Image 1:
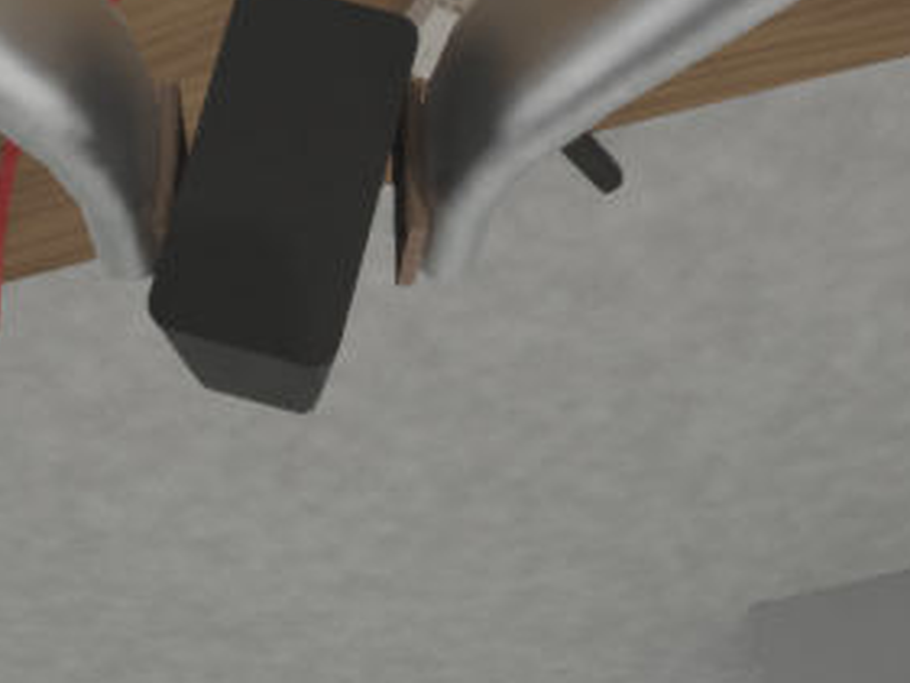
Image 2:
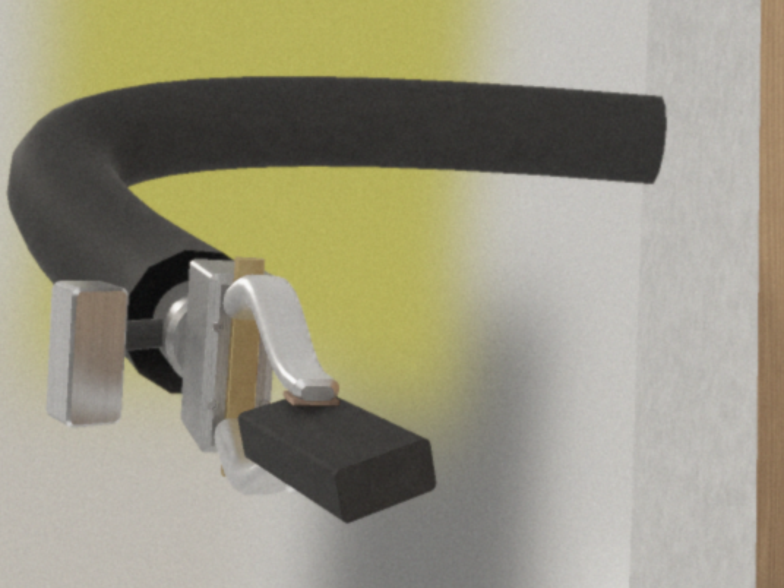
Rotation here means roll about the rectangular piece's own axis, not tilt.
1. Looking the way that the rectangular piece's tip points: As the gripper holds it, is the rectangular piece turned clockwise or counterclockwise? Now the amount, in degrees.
clockwise, 15°
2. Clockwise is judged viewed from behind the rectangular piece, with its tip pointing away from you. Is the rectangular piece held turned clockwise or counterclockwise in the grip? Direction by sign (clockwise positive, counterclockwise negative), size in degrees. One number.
15
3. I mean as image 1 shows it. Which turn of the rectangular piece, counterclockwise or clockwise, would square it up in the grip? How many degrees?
counterclockwise, 15°
